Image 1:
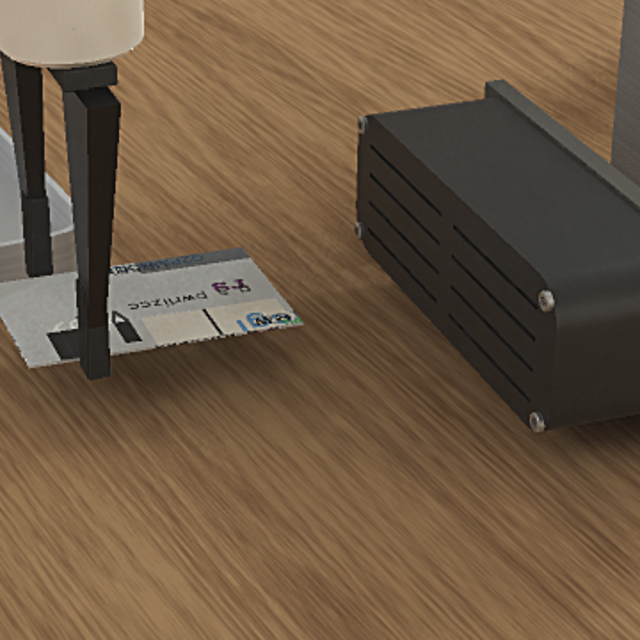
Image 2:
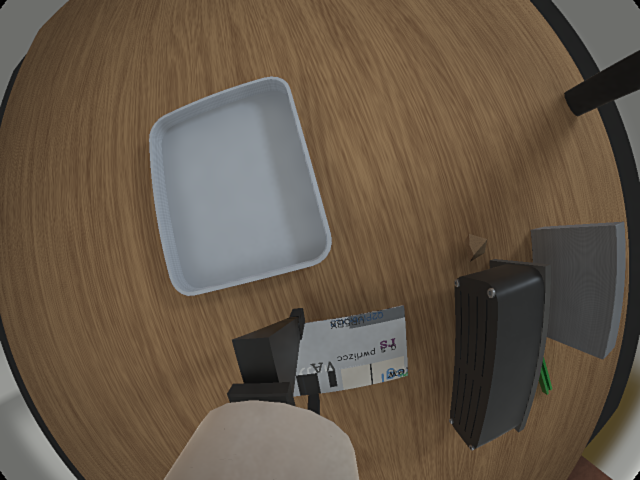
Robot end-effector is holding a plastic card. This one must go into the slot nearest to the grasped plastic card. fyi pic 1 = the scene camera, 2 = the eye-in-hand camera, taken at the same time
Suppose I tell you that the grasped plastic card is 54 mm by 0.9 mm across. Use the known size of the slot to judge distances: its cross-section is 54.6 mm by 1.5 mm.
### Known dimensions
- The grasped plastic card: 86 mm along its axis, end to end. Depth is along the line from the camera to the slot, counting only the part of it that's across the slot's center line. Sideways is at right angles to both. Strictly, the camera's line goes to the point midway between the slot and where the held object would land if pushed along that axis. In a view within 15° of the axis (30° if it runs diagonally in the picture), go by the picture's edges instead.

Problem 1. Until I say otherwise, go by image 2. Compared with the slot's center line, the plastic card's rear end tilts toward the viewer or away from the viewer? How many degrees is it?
toward, 0.2°
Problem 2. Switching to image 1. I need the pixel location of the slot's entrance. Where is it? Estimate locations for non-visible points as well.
(401, 264)
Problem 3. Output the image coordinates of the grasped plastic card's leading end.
(271, 284)
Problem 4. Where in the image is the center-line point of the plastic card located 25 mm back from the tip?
(196, 296)
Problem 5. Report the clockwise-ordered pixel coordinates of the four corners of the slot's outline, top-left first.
(369, 227), (436, 299), (436, 303), (368, 232)
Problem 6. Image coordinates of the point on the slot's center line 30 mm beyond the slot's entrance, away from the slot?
(313, 278)
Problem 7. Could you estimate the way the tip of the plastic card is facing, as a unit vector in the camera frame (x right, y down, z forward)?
[0.96, -0.13, 0.27]
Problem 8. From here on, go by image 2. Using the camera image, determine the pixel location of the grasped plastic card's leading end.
(406, 342)
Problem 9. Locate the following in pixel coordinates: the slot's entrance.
(461, 326)
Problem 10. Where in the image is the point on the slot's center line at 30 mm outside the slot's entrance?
(425, 337)
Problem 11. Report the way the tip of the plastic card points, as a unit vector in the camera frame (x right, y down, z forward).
[0.99, -0.15, 0.03]
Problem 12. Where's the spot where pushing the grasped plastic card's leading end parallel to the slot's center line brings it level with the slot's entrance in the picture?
(461, 326)
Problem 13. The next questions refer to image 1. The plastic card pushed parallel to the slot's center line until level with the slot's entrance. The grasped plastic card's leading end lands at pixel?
(401, 264)
